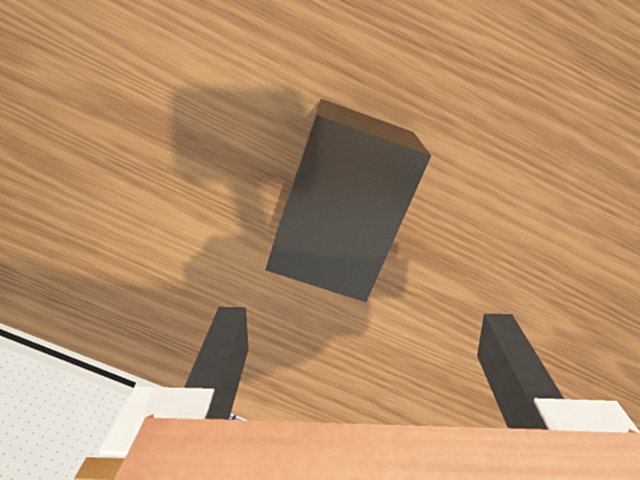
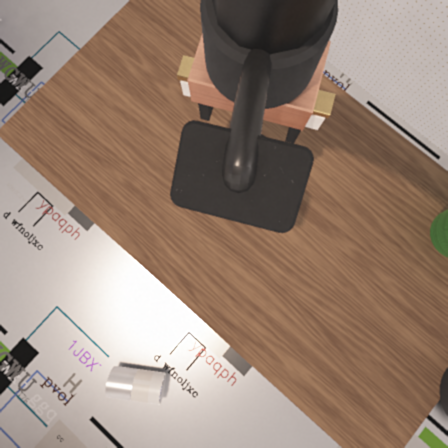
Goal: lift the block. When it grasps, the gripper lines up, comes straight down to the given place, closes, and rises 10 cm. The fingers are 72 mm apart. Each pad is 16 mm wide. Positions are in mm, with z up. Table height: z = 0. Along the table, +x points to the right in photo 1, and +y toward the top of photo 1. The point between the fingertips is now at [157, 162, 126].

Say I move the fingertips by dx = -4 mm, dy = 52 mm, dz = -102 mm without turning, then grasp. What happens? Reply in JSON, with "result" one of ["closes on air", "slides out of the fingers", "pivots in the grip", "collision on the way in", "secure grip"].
{"result": "slides out of the fingers"}

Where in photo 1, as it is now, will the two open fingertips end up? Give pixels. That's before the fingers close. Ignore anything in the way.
[269, 108] and [426, 110]

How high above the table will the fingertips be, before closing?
24 mm

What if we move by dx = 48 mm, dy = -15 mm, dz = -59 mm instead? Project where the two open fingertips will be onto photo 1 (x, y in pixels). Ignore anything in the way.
[382, 283] and [549, 287]

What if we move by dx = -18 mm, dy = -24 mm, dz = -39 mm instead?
[222, 323] and [400, 328]

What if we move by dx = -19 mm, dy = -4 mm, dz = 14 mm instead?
[175, 367] and [425, 374]

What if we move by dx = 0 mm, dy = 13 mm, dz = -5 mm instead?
[247, 284] and [480, 289]

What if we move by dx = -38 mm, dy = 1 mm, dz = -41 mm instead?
[167, 265] and [352, 269]

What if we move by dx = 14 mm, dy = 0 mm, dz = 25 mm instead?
[284, 382] and [560, 390]
